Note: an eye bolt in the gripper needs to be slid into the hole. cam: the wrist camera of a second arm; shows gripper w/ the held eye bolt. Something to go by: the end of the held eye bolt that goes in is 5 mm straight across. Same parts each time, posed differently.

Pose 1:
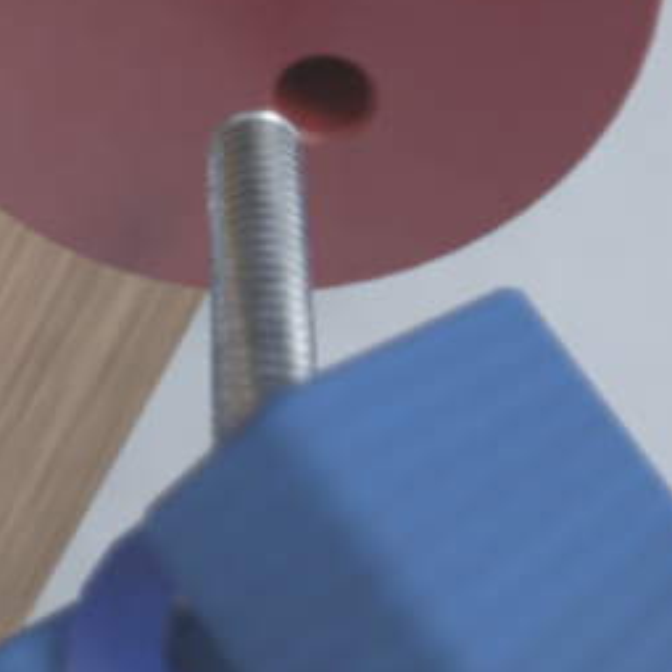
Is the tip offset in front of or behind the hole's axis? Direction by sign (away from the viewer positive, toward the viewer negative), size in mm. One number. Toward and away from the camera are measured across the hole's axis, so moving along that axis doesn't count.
-0.7
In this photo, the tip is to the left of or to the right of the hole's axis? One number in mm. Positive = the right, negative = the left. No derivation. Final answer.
-3.7
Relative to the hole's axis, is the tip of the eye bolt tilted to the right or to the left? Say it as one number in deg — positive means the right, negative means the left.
-2
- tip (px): (255, 145)
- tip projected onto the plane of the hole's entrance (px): (255, 92)
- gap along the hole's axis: 4.5 mm

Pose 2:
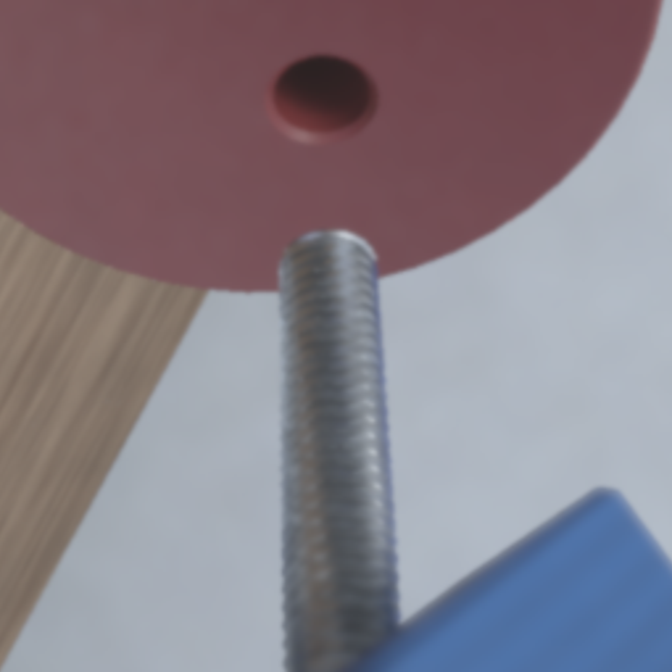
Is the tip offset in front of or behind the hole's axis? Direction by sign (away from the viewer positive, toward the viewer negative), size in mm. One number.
0.0
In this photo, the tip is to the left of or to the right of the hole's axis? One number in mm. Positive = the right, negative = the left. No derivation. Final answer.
0.0
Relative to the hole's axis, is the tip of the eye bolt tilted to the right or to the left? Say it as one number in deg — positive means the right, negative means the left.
0
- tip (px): (327, 261)
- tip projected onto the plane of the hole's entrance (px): (321, 100)
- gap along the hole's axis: 12.8 mm
